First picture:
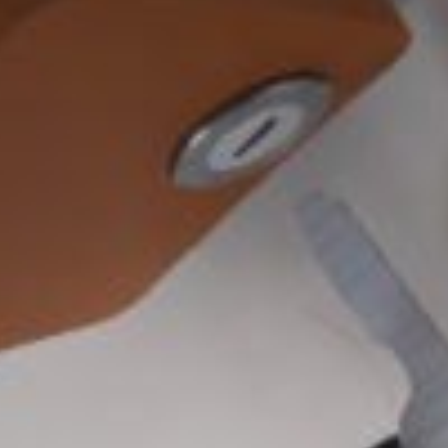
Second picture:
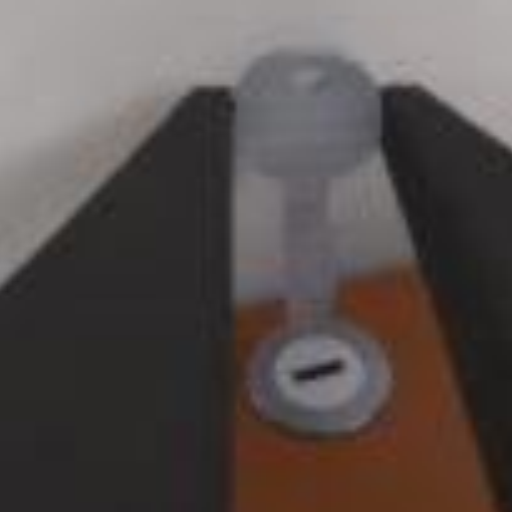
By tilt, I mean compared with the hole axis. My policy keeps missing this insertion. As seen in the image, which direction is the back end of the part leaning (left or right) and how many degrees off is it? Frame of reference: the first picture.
Right, 6 degrees

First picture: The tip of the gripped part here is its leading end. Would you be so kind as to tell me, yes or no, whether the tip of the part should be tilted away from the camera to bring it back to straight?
Yes

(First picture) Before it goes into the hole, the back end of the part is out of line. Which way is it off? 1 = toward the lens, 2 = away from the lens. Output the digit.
2

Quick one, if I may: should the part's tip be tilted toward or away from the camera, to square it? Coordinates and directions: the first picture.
Away
